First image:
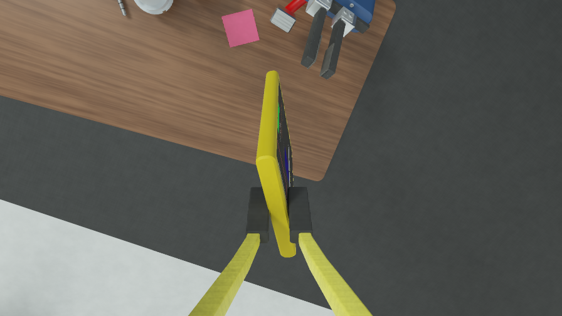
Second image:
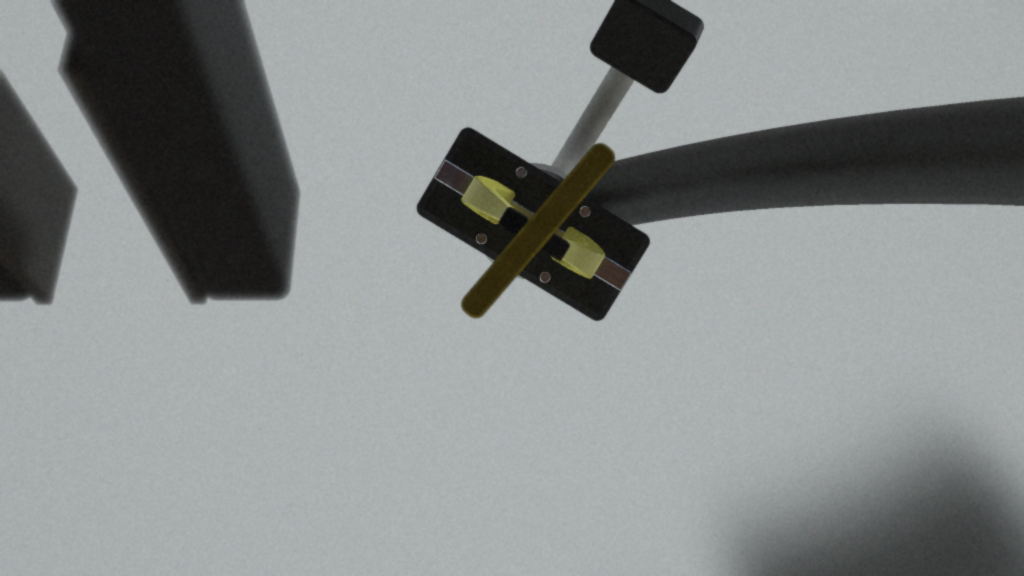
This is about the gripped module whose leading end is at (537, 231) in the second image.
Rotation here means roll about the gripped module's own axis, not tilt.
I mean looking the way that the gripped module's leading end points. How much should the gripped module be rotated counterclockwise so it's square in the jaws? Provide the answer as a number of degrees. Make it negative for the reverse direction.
-9.3
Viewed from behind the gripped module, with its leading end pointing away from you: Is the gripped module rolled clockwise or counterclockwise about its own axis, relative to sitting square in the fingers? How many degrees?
9.3° counterclockwise
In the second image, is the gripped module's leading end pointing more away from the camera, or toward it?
Toward
